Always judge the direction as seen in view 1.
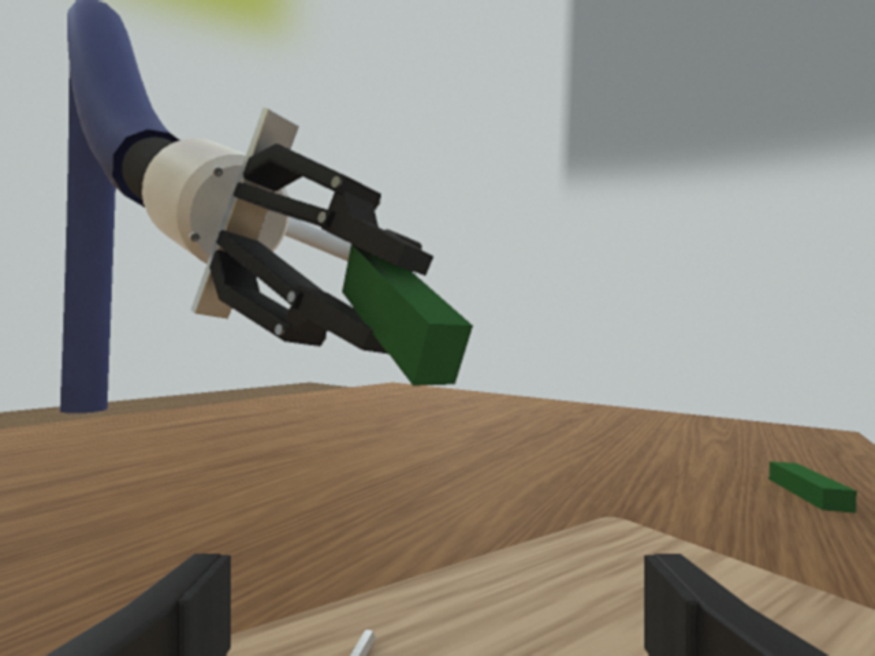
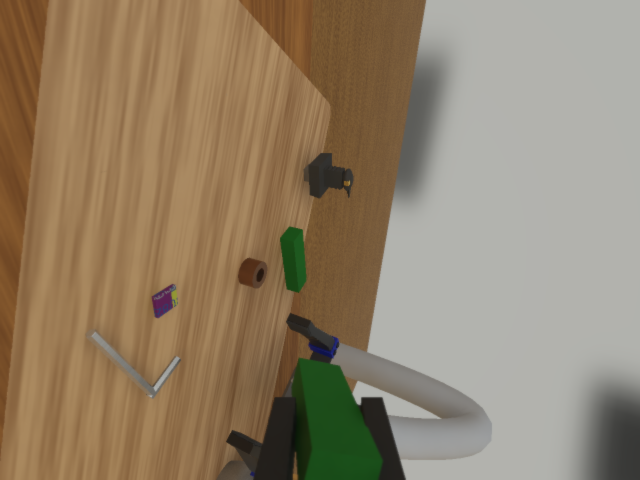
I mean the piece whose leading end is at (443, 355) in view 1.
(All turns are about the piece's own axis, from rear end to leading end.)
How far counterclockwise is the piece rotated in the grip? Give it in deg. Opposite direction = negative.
14
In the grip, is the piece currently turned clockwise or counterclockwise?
Counterclockwise
